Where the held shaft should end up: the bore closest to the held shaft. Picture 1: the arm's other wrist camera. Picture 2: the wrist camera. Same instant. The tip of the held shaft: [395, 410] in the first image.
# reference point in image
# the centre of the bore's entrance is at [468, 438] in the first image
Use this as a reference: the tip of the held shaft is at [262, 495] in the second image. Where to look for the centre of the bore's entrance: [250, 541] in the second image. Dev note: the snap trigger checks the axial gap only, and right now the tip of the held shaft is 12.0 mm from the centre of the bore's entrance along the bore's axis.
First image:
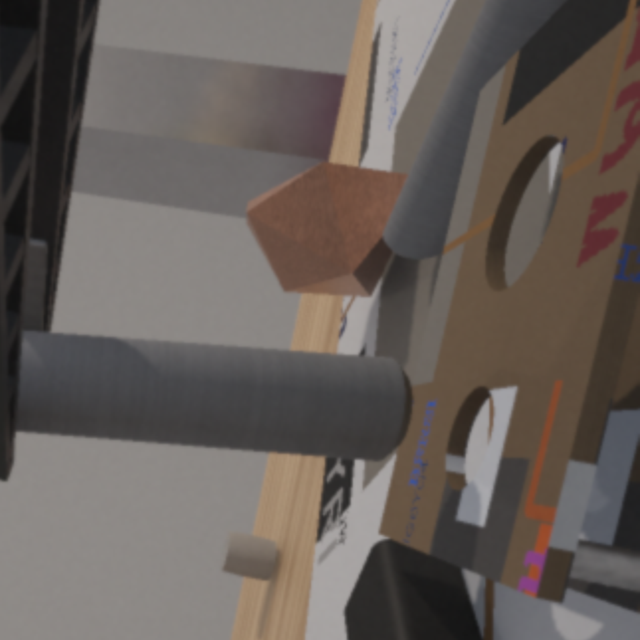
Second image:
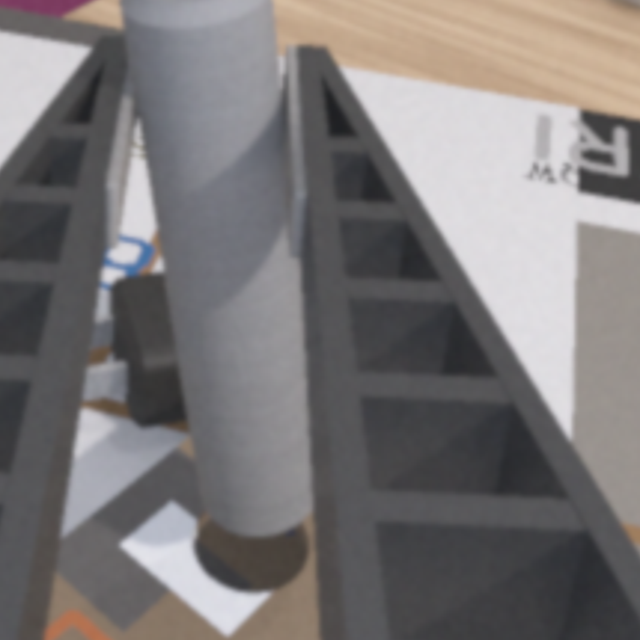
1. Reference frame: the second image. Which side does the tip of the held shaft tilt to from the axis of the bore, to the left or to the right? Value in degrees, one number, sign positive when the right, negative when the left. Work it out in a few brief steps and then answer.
Tip at [262, 495]
50 mm back along its center line: [222, 200]
If it were straight, that would be at [288, 198]
The difference has a component of 65.2 px to the left
At about 8.38 px/mm, that's 65.2 / 8.38 = 7.8 mm
Its back end leans asin(7.8 / 50) = 9° that way, so its tip points to the right
Final answer: 9

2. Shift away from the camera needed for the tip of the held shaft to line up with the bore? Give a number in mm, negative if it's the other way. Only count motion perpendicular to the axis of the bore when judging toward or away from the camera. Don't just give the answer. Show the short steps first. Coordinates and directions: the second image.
The second image: tip at [262, 495], bore at [250, 541]
The first image: tip at [395, 410], bore at [468, 438]
Let g be the gap along the axis, d the offset away from the second image's camera, and s the offset to the right in the second image
s ≈ 1.0 mm
In the second image it looks 6.0 mm out along the axis: 0.64 g + 0.77 d = 6.0
In the first image it looks 11.0 mm out along the axis: 0.94 g + 0.25 d + 0.22 s = 11.0
Solving: g = 12.1 mm, d = -2.2 mm
Final answer: 2.2
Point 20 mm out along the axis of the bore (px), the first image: [339, 413]
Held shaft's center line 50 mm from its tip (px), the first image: [83, 386]
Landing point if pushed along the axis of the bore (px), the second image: [256, 555]
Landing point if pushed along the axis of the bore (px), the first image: [474, 425]
